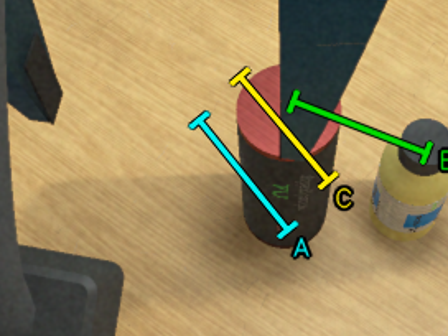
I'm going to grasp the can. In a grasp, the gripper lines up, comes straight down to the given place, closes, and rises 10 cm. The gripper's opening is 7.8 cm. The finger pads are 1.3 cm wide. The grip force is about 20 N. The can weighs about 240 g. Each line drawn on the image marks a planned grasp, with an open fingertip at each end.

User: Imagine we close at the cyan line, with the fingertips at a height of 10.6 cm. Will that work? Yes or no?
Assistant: No
